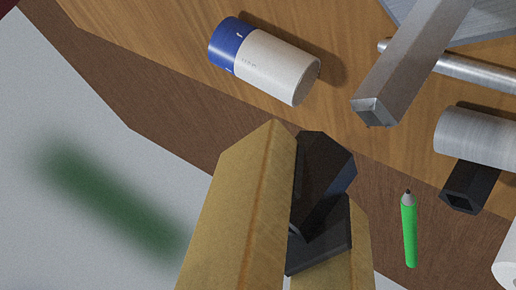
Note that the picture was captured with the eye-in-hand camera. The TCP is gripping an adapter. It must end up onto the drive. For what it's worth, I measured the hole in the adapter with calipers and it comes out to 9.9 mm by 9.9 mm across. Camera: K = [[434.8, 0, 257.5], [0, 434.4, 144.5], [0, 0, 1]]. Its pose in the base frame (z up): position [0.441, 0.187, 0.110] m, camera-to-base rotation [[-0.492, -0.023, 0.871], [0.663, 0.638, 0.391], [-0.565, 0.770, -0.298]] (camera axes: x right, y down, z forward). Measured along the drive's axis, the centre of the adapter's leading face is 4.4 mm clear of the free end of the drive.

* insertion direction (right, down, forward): [0.56, -0.77, 0.30]

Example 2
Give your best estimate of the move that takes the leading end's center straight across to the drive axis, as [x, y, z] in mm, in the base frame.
[-18.5, -7.7, 0.0]

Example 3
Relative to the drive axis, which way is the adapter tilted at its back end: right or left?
left
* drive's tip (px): (369, 118)
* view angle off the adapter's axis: 69°
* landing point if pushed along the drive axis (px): (337, 138)

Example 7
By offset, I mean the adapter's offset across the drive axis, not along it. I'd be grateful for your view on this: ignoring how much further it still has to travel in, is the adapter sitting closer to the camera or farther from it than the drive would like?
farther

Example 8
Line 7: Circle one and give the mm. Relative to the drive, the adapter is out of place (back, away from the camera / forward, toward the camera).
Back, away from the camera, 19.7 mm
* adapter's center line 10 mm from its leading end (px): (308, 178)

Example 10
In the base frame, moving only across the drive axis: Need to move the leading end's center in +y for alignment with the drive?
no

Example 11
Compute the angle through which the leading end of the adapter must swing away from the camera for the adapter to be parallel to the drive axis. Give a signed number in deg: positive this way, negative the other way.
1
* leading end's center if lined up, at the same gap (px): (360, 132)

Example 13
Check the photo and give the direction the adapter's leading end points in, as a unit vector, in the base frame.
[-0.04, 0.03, -1.00]

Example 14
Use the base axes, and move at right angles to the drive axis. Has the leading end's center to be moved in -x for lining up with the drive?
yes
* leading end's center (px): (329, 150)
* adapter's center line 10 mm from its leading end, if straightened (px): (310, 179)
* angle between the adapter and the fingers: 44°
